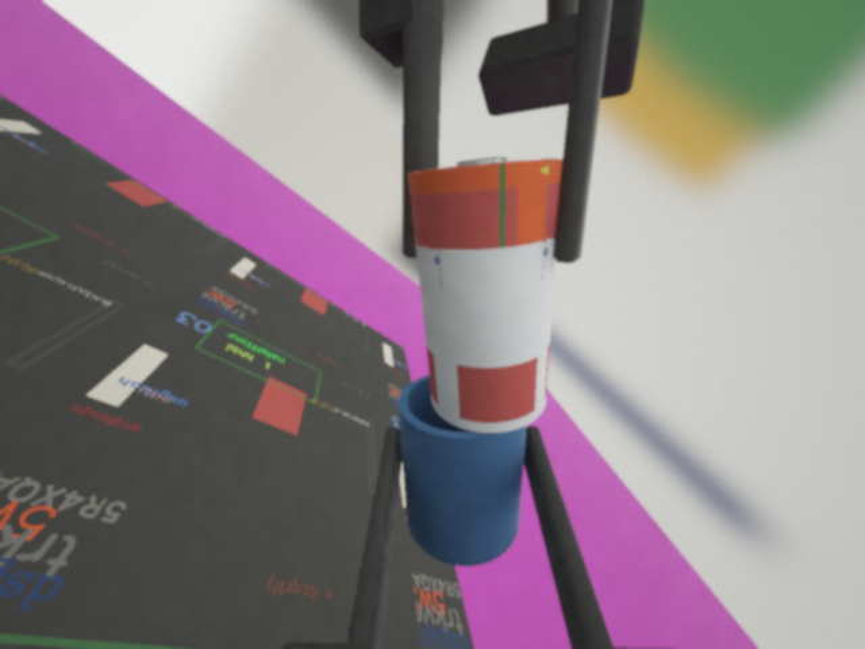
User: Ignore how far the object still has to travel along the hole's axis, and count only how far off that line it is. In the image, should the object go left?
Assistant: Yes
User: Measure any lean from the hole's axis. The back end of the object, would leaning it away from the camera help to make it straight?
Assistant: Yes
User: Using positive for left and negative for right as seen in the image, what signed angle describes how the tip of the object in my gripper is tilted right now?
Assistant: -2°
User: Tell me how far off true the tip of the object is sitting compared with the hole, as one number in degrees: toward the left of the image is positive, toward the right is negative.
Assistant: -2°
